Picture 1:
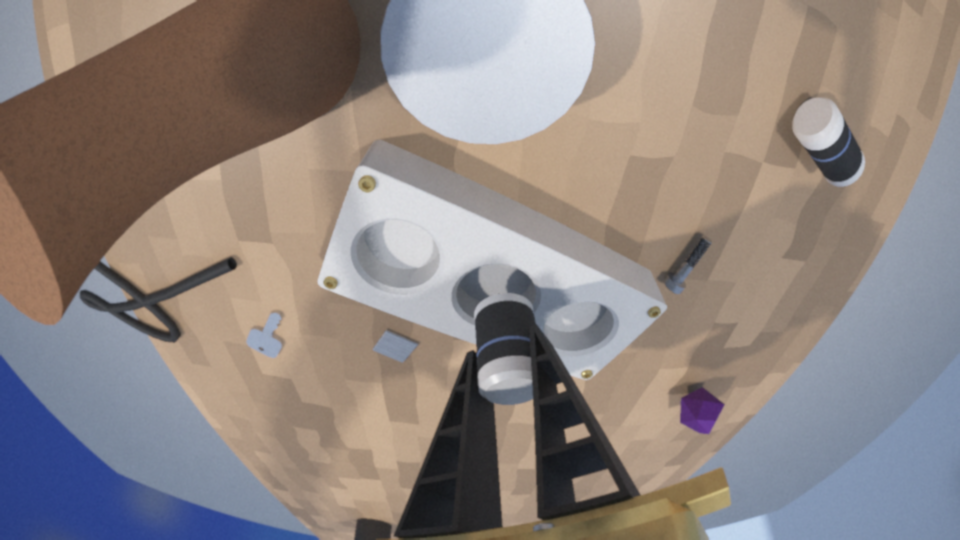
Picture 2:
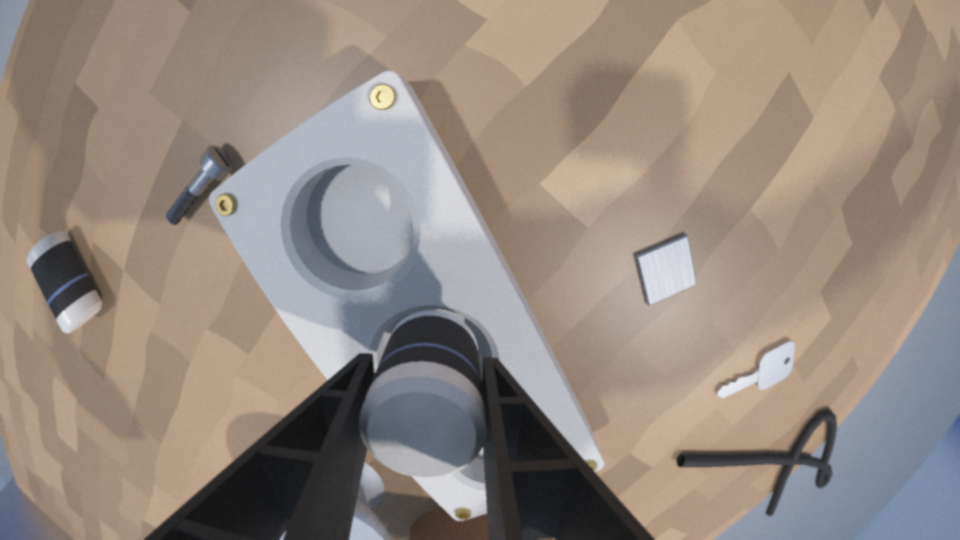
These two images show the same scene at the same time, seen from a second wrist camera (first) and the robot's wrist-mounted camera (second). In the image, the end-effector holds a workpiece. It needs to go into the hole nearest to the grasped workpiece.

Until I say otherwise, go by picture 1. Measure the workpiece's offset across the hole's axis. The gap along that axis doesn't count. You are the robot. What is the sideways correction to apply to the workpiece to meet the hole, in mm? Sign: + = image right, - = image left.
-2.8 mm

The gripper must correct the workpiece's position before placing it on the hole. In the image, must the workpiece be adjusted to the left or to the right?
To the left

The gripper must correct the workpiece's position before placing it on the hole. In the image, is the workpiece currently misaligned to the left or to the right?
To the right

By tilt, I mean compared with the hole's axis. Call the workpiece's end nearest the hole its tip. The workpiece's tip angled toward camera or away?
toward

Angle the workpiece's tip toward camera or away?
away

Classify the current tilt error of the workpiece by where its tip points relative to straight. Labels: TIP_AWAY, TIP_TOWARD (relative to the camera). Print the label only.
TIP_TOWARD

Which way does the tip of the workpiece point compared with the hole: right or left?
Left

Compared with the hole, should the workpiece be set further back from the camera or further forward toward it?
Further forward

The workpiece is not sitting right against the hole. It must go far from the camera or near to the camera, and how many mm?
Near to the camera, by 4.9 mm.
